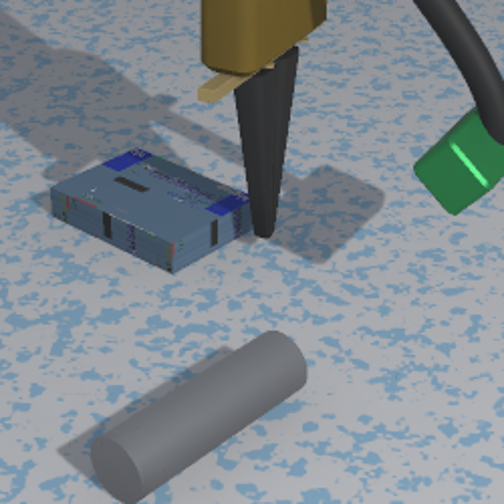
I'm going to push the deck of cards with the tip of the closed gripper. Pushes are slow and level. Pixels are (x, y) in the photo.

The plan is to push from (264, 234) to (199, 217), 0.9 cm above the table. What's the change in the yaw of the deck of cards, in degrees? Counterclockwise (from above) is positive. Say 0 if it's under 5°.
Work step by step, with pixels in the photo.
In the photo, it goes mostly left.
The center of mass is at (153, 207).
The push's line passes through the center of mass.
Pushing left, through the center of mass, slides it with almost no turn.
Answer: 0
